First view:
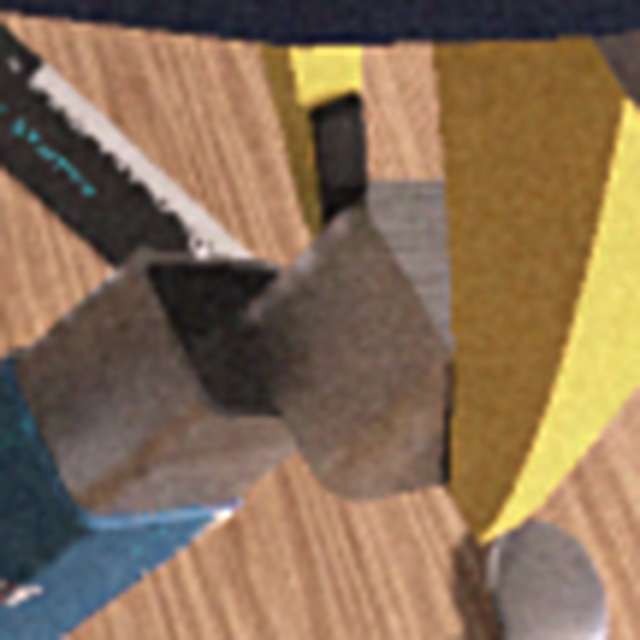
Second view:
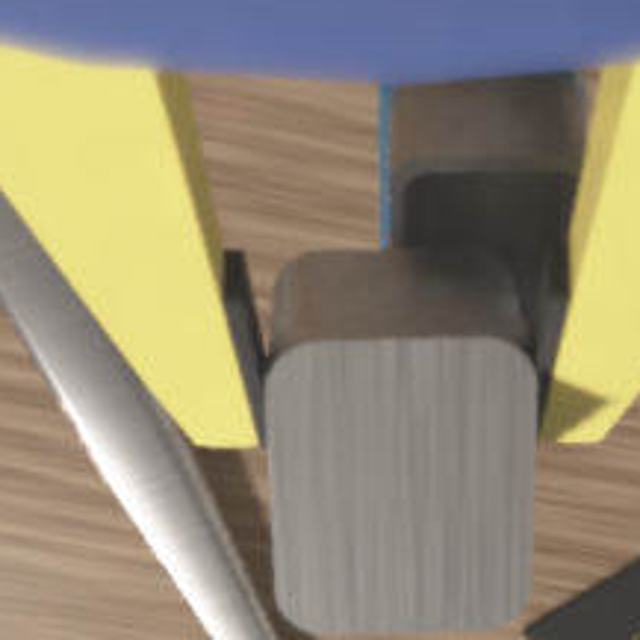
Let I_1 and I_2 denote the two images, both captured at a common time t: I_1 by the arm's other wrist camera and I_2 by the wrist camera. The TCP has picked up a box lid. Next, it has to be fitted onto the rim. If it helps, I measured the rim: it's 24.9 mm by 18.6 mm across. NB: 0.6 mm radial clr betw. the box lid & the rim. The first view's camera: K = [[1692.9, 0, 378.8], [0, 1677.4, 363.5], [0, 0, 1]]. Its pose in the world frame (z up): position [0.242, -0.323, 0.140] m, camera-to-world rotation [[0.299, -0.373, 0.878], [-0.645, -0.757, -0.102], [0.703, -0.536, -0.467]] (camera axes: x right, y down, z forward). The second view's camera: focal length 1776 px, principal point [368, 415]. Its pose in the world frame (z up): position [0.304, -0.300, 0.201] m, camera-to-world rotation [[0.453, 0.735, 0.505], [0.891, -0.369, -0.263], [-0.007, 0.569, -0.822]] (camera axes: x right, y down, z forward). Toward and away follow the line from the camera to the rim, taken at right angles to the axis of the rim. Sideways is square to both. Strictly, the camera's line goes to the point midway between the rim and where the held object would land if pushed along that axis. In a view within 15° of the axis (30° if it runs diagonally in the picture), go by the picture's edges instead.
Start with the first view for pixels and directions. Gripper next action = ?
Tilt the box lid's tail end 4.2° down in the image and 6.5° farther from the camera, pivoting on its leading end. Shift the box lid 12 mm up in the image and 6 mm closer to the camera. Then slide it straight on.

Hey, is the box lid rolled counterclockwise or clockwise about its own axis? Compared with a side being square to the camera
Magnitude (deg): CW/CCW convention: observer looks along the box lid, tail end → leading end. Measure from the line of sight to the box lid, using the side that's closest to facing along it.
Clockwise, 21.0°
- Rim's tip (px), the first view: [248, 334]
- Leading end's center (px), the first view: [372, 393]
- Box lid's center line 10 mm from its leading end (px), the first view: [436, 337]
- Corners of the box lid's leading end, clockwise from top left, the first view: [219, 308], [409, 294], [513, 471], [329, 511]
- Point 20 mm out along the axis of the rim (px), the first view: [395, 215]
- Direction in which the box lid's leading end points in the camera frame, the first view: [-0.61, 0.55, 0.56]
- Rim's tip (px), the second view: [490, 276]
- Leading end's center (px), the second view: [394, 388]
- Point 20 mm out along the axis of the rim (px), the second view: [502, 396]
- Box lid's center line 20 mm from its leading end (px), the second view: [402, 491]
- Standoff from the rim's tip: 3 mm
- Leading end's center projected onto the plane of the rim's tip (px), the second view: [394, 369]
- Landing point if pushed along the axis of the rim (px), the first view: [350, 410]

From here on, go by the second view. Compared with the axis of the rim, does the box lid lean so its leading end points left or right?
Left

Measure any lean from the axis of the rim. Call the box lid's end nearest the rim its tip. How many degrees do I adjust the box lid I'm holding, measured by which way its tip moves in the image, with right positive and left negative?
2.0°
